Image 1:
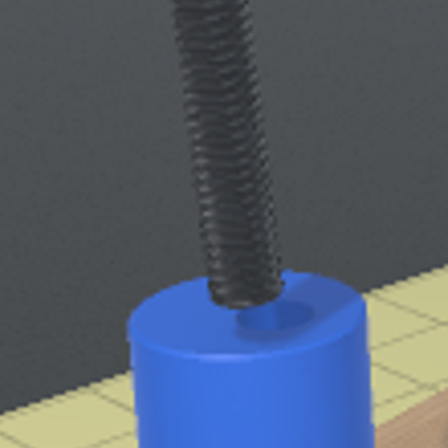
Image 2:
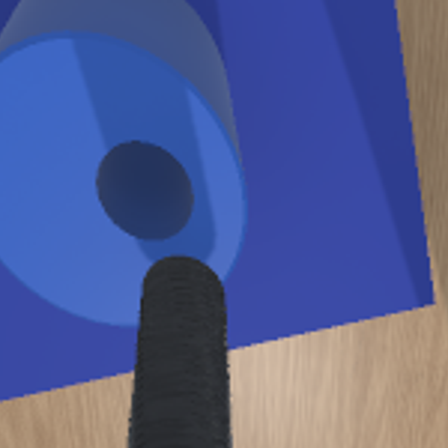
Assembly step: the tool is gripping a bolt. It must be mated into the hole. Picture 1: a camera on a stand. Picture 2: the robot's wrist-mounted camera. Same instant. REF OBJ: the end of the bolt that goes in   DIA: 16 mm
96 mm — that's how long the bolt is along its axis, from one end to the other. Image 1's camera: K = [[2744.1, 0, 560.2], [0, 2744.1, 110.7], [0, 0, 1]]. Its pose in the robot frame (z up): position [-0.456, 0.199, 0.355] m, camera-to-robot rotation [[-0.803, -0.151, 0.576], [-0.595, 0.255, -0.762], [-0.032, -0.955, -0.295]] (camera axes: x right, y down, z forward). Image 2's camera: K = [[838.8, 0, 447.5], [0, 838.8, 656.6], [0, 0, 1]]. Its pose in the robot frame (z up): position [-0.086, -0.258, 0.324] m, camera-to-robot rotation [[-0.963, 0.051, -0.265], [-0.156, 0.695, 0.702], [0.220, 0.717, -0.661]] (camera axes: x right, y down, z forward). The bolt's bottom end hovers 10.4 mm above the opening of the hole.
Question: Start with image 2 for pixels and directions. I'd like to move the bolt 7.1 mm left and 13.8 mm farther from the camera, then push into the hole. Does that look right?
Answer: No. That move goes the wrong way. Tilt the bolt's rear end 3° closer to the camera, pivoting on its tip. Shift the bolt 7.1 mm left and 13.8 mm closer to the camera. Then slide it straight in.
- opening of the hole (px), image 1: [275, 315]
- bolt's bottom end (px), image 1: [247, 295]
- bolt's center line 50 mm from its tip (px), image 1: [217, 64]
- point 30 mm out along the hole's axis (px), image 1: [266, 181]
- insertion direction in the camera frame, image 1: [0.03, 0.96, 0.29]
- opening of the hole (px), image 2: [145, 192]
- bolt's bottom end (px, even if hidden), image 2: [184, 294]
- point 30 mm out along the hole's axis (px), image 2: [142, 256]
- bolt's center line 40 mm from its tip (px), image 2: [181, 410]
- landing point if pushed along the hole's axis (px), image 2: [183, 272]
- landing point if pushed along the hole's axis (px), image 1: [250, 342]
